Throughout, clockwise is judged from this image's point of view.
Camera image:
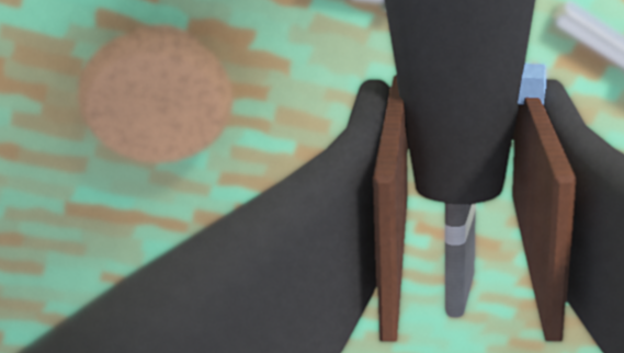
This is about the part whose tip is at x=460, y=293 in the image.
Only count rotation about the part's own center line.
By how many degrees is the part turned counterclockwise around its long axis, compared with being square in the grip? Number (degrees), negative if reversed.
-10.6
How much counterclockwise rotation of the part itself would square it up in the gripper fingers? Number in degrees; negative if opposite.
10.6
